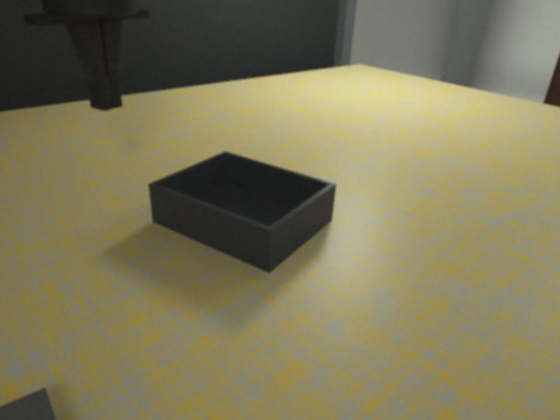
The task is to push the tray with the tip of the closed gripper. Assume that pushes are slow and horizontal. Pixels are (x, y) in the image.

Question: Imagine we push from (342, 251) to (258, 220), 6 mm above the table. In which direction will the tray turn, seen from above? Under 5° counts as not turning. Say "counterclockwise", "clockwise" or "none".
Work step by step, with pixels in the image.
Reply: In the image, it goes mostly left.
The center of mass is at (244, 208). Projected to the push's height, it's at (244, 214).
The push's line passes through the center of mass.
Pushing left, through the center of mass, slides it with almost no turn.
Answer: none
